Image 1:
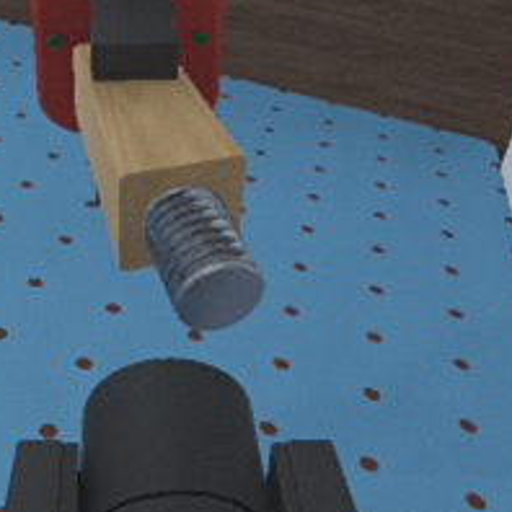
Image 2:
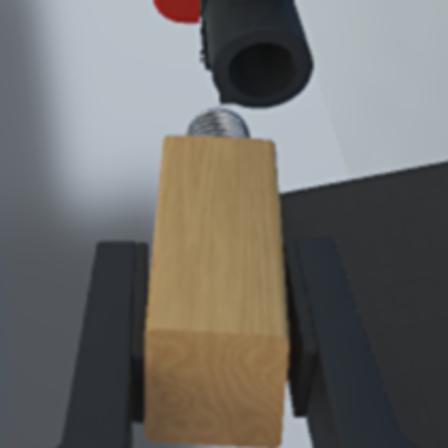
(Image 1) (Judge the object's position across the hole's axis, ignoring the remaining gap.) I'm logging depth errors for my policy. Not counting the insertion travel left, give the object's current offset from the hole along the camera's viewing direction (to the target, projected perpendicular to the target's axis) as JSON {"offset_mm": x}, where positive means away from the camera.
{"offset_mm": -11}
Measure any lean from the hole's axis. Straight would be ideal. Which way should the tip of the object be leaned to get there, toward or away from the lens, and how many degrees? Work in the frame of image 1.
Toward the lens, 6.9°
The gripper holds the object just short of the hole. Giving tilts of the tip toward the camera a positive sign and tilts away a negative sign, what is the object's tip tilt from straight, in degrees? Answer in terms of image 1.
-6.9°
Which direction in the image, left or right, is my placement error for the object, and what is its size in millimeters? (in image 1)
Right, 11 mm
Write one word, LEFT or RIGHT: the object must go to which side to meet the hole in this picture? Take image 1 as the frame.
LEFT
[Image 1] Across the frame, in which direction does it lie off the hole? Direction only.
right
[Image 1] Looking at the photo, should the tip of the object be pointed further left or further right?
It should be pointed further left.
